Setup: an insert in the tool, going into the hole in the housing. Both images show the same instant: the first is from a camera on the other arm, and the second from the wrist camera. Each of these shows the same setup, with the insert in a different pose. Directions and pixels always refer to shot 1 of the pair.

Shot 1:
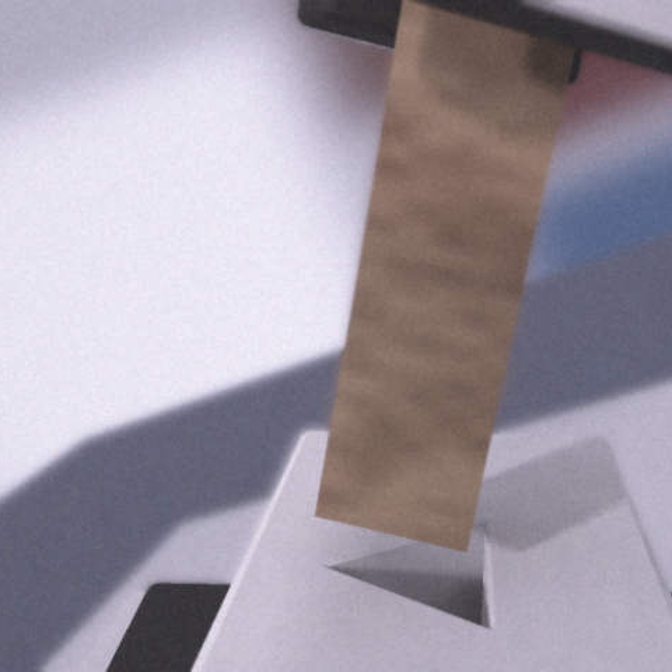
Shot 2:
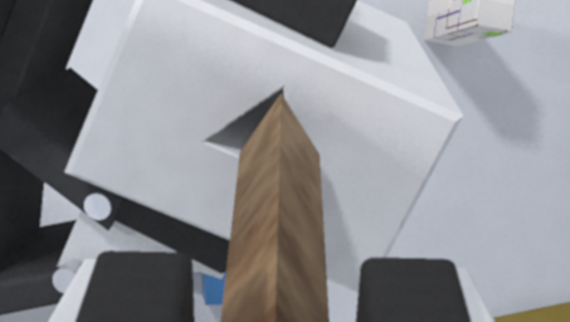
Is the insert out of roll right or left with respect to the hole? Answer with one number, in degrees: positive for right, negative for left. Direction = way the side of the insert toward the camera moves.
23

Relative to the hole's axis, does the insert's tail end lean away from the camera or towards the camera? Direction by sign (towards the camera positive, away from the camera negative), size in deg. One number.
-4

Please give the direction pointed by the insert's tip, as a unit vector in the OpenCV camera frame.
[-0.20, 0.96, 0.21]

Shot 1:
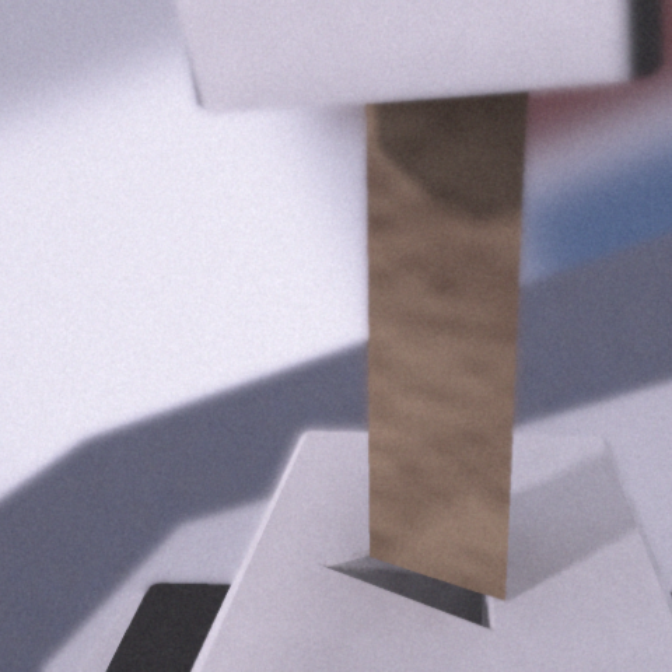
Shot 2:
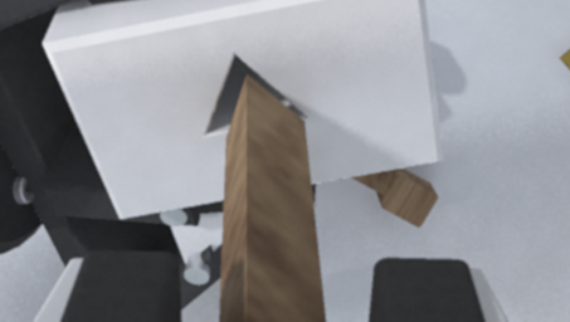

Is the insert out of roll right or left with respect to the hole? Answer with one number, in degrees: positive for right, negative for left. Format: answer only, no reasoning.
2

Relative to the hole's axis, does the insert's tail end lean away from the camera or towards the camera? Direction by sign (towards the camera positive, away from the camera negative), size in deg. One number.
0

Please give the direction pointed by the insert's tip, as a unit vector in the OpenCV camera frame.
[-0.03, 0.96, 0.29]

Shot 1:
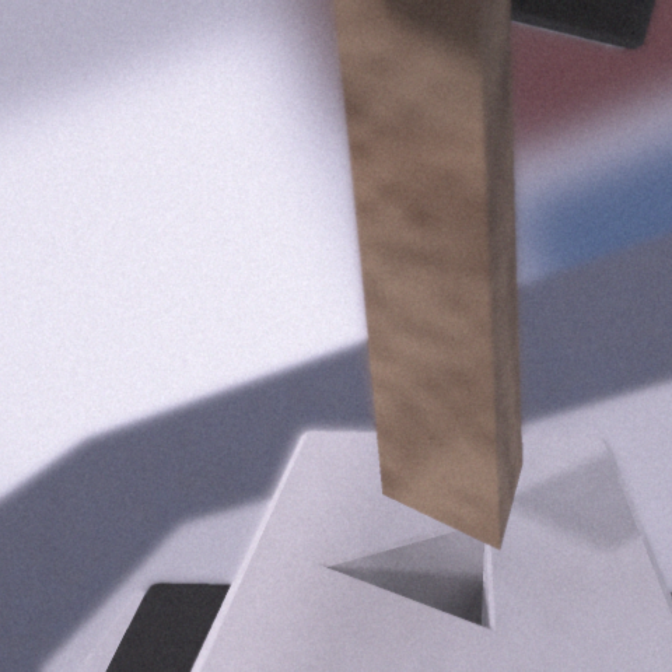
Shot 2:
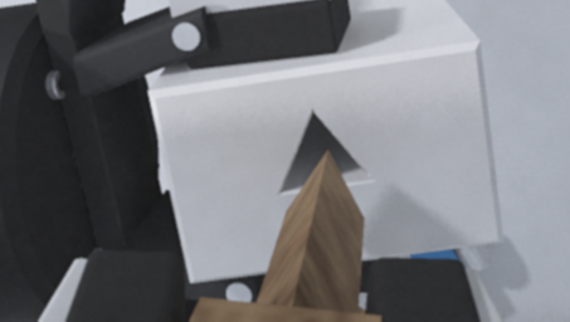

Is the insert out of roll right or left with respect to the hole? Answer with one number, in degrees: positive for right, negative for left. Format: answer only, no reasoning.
-12

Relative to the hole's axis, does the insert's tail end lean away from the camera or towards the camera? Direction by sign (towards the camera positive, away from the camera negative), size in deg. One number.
4

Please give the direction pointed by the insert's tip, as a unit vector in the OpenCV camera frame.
[0.05, 0.93, 0.37]

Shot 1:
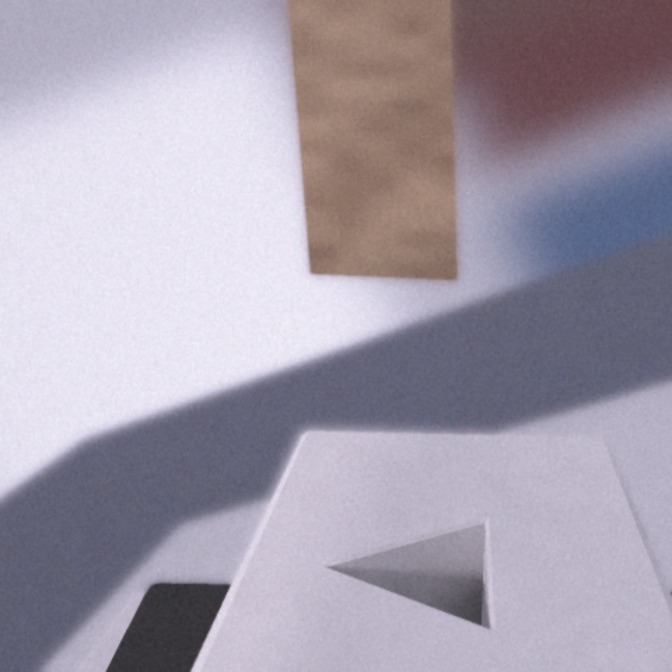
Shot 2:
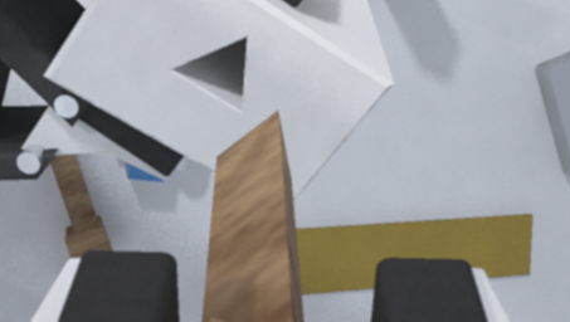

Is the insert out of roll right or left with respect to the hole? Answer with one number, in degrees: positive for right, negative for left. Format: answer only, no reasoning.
15

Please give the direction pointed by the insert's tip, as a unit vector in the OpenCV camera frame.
[0.02, 0.96, 0.29]

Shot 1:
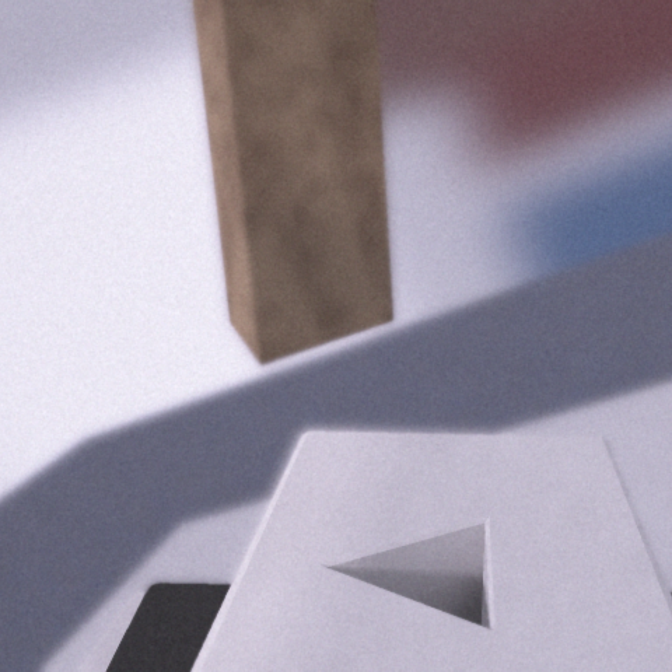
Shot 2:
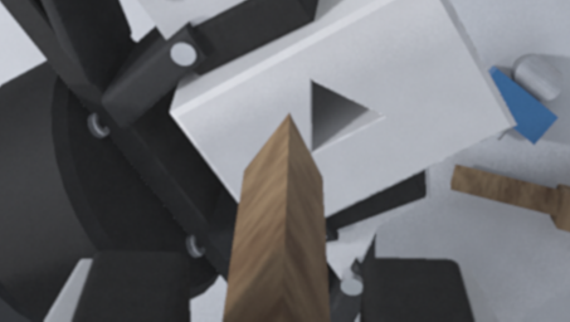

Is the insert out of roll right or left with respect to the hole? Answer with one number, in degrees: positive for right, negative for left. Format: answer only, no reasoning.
-36

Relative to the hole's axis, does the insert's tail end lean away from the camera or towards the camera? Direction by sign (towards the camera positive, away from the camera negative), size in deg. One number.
-2

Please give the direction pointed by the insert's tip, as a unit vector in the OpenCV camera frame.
[0.03, 0.96, 0.27]

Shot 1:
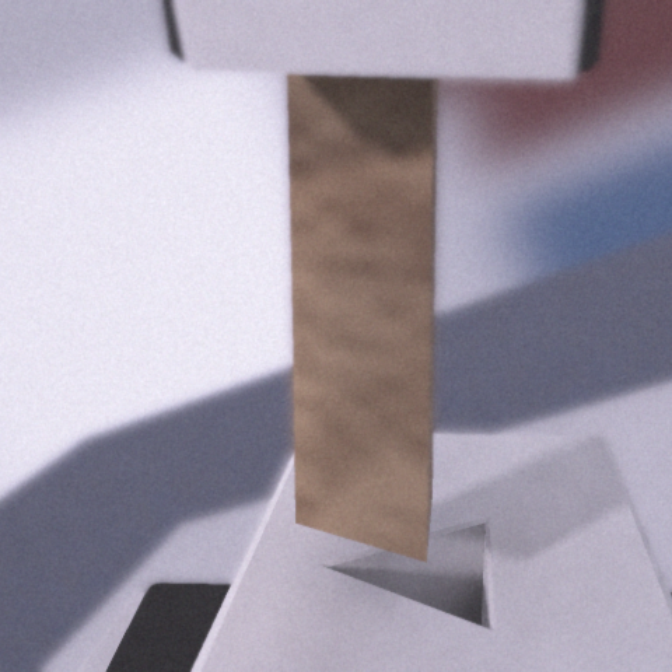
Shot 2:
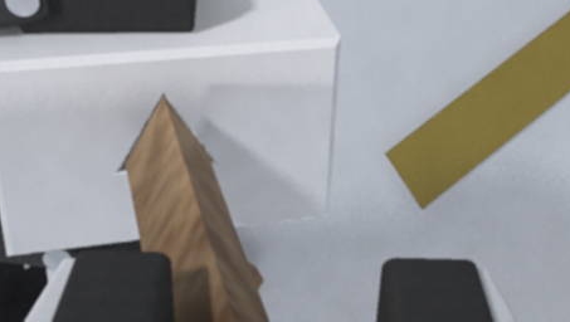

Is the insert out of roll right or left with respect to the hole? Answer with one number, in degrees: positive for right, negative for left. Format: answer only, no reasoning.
0

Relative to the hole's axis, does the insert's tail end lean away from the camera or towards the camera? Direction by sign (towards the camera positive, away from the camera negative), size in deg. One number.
-5

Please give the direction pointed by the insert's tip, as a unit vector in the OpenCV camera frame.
[-0.02, 0.98, 0.21]
